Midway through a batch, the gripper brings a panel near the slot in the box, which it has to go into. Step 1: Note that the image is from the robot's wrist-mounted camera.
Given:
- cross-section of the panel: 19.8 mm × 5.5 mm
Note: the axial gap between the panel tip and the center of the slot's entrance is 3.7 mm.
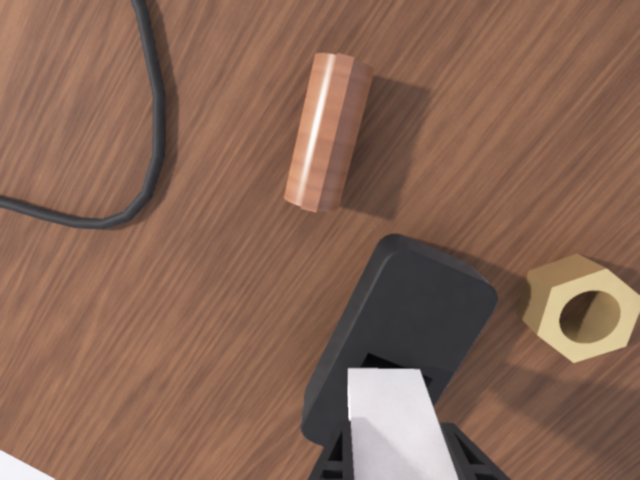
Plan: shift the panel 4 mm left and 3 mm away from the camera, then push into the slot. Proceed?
Not yet. That move goes the wrong way. Roll the panel 24 degrees clockwise, as seen from its rear end. Shift the panel 4 mm right and 3 mm away from the camera. Then push it straight in.
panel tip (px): (383, 376)
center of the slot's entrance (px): (395, 374)
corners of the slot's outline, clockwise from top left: (368, 352), (433, 378), (422, 396), (358, 370)
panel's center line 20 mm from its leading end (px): (393, 430)
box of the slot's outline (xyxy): [358, 352, 433, 396]
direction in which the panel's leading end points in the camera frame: [0.04, -0.27, 0.96]
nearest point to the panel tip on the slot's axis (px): (397, 382)
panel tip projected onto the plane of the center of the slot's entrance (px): (381, 368)
